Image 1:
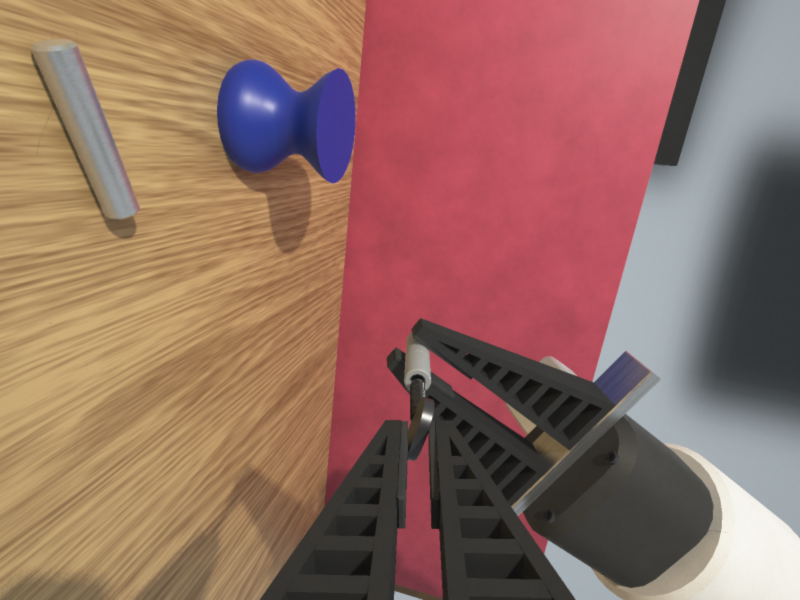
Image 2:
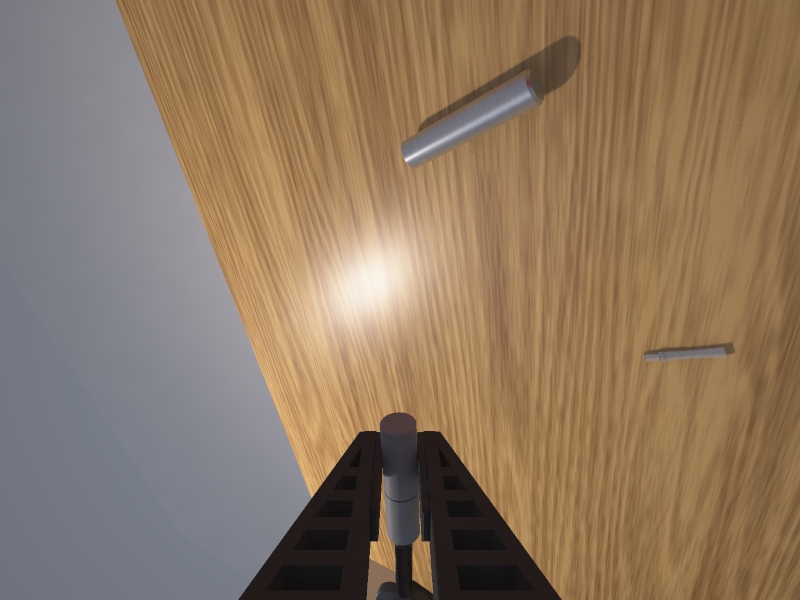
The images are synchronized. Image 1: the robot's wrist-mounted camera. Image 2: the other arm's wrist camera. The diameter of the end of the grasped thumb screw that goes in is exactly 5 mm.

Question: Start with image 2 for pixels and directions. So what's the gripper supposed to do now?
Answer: It's lined up and straight, so push it straight in.

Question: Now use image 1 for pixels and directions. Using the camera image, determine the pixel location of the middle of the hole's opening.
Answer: (417, 381)

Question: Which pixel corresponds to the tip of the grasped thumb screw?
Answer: (417, 385)

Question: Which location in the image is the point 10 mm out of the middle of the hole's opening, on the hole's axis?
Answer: (417, 396)

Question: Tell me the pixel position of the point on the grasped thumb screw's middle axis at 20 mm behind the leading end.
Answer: (418, 416)

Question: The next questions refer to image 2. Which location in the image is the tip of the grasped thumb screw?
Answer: (403, 540)

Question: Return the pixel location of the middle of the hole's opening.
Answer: (403, 532)

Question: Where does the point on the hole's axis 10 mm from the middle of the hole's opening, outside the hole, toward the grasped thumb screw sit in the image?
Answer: (404, 558)

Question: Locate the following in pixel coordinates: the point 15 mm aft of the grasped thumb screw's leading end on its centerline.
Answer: (404, 578)

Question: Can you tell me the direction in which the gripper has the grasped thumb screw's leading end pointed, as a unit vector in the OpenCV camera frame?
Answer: [-0.01, -0.93, -0.38]

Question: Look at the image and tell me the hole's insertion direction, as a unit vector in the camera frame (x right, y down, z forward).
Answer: [-0.04, -0.93, -0.37]

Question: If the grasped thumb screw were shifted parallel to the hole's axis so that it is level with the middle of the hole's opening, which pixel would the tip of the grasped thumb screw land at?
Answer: (403, 532)

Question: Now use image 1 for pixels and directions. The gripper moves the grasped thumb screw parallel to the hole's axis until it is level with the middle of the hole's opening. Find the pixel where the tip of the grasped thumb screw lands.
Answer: (417, 381)
